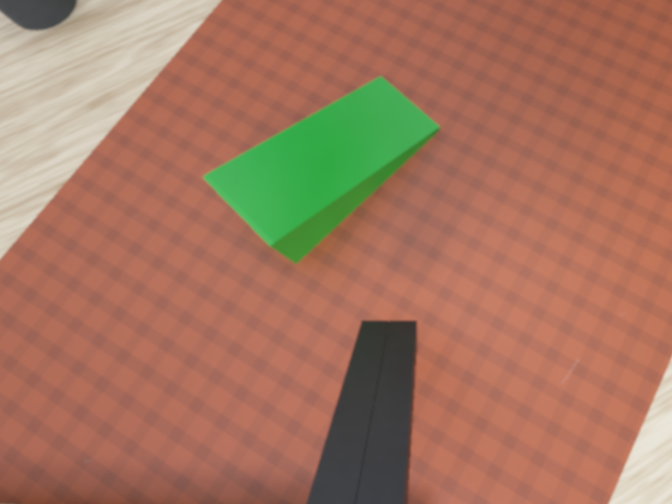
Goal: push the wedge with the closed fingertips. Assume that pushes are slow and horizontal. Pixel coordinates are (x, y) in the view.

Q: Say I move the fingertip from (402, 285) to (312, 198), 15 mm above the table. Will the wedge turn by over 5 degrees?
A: Yes
